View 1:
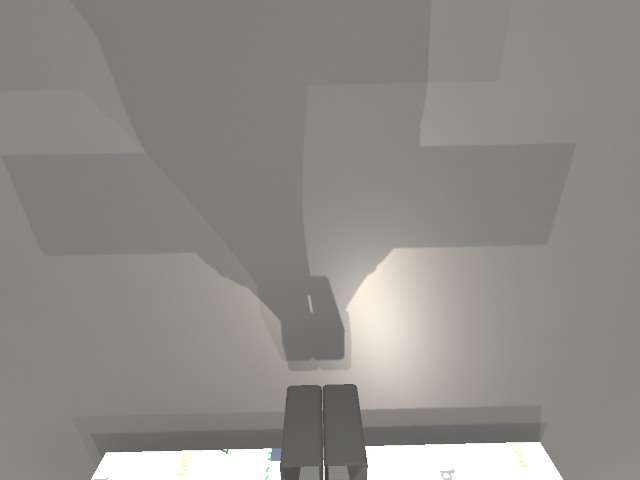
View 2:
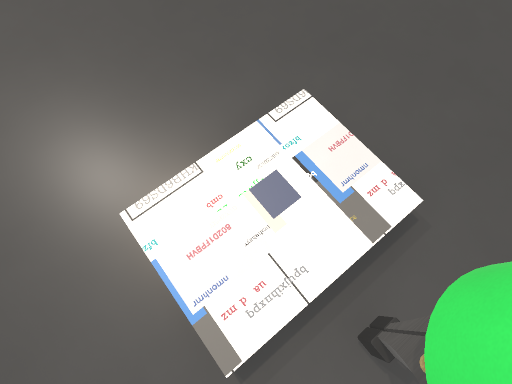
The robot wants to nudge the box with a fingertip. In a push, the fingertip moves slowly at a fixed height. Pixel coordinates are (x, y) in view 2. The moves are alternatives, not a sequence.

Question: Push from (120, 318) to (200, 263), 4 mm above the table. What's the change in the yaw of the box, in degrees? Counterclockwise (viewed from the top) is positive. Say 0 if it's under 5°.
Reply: 0

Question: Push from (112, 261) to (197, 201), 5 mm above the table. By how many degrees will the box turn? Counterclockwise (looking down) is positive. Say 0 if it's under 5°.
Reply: -15

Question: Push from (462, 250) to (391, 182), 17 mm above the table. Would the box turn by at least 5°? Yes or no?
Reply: Yes

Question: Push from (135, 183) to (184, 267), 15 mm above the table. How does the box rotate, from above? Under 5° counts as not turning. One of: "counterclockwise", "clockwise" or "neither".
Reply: counterclockwise

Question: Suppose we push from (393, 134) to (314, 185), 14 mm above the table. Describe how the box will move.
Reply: It slides along with almost no turn.

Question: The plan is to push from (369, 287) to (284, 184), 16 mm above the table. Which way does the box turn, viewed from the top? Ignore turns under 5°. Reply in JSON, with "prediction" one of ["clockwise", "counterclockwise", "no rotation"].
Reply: {"prediction": "counterclockwise"}
